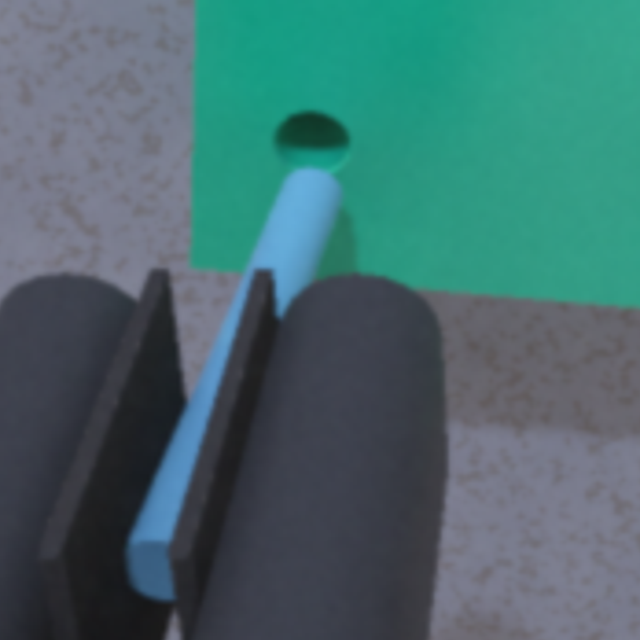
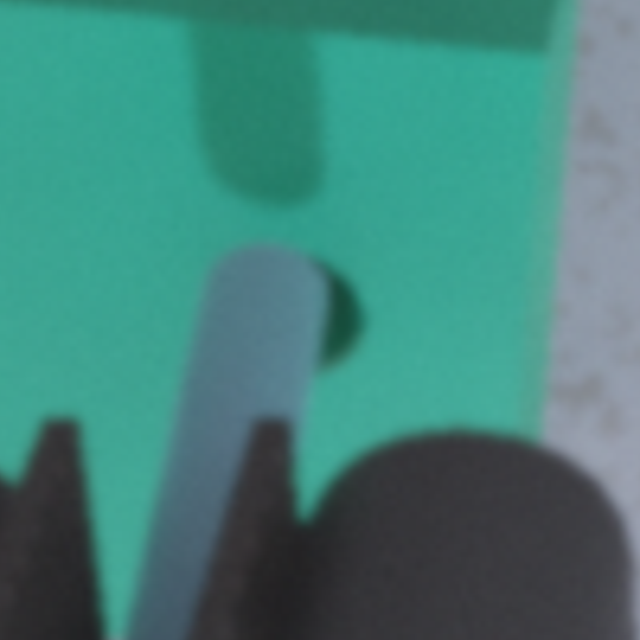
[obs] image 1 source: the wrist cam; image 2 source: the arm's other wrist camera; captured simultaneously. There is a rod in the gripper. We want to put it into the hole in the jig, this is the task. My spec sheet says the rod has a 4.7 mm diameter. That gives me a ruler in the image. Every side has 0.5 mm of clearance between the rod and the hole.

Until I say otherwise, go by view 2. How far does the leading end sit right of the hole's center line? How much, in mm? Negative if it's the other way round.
-1.1
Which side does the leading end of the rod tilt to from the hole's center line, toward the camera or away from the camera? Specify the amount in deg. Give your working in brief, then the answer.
Leading end at (264, 294)
10 mm back along its center line: (224, 492)
If it were straight, that would be at (197, 494)
The difference has a component of 7.7 px toward the camera
At about 22.43 px/mm, that's 7.7 / 22.43 = 0.3 mm
Its back end leans asin(0.3 / 10) = 2° that way, so its leading end points away from the camera
Final answer: Away, 2°
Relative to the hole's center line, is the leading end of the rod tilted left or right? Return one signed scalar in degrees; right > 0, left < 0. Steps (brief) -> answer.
Leading end at (264, 294)
10 mm back along its center line: (224, 492)
If it were straight, that would be at (197, 494)
The difference has a component of 25.2 px right
At about 29.1 px/mm, that's 25.2 / 29.1 = 0.9 mm
Its back end leans asin(0.9 / 10) = 5° that way, so its leading end points left
Final answer: -5
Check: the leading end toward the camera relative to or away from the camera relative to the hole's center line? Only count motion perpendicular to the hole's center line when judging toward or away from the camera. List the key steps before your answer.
View 2: leading end at (264, 294), hole at (288, 316)
View 1: leading end at (312, 193), hole at (312, 143)
Let g be the gap along the axis, d the offset away from view 2's camera, and s the offset to the right in view 2
s ≈ -1.1 mm
In view 2 it looks -0.5 mm out along the axis: 0.68 g + 0.74 d + 0.01 s = -0.5
In view 1 it looks 3.5 mm out along the axis: 0.64 g - 0.77 d - 0.03 s = 3.5
Solving: g = 2.2 mm, d = -2.7 mm
Final answer: Toward
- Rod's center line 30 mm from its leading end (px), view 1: (167, 554)
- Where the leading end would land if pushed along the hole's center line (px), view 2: (277, 255)
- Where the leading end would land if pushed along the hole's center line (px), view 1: (317, 174)
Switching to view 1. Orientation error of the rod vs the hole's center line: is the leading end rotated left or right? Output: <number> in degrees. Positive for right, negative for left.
5
